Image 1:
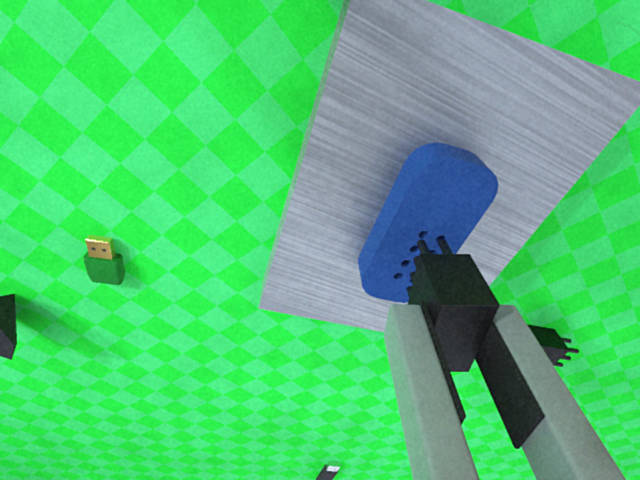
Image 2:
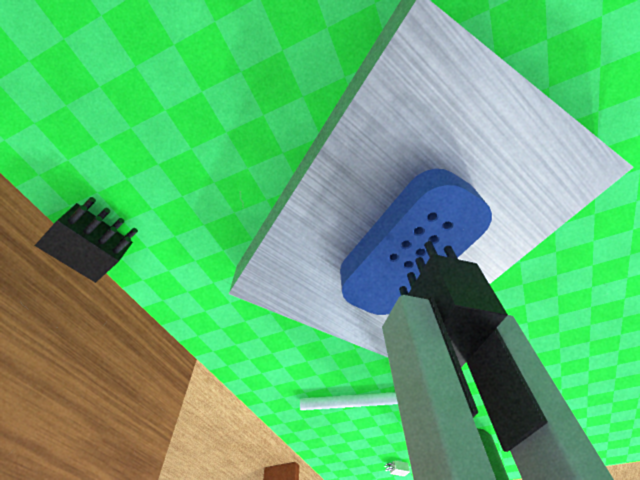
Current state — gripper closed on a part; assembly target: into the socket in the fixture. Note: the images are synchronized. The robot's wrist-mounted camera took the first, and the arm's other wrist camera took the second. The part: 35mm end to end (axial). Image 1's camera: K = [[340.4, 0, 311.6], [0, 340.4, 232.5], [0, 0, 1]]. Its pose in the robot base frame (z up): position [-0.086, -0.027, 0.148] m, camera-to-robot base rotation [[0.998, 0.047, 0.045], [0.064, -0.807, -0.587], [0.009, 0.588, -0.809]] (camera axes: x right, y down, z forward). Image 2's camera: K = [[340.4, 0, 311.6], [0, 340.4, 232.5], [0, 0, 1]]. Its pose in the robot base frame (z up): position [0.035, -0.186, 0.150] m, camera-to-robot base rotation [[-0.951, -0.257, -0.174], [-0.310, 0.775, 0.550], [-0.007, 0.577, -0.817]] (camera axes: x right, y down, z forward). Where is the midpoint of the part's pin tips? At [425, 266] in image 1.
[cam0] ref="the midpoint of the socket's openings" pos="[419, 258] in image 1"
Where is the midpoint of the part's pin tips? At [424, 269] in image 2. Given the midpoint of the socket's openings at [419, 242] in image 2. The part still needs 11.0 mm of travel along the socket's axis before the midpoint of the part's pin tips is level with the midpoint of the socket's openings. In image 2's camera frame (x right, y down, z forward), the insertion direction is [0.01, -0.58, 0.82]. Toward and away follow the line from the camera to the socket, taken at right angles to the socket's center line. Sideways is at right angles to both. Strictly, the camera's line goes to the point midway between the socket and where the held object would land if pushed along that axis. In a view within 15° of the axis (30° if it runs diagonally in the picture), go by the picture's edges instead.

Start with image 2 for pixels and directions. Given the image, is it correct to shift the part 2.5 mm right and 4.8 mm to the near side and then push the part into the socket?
No. Roll the part 16° clockwise, as seen from its tail end. Then make that move, and guide it straight in.
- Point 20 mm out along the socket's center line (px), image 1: [432, 292]
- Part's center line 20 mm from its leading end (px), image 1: [441, 305]
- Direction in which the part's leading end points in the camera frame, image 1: [0.00, -0.58, 0.81]
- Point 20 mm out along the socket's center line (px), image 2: [433, 274]
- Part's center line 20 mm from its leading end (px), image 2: [439, 307]
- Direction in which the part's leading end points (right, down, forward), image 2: [0.00, -0.58, 0.81]
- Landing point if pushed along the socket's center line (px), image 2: [417, 252]
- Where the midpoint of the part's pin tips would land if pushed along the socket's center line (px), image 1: [418, 249]
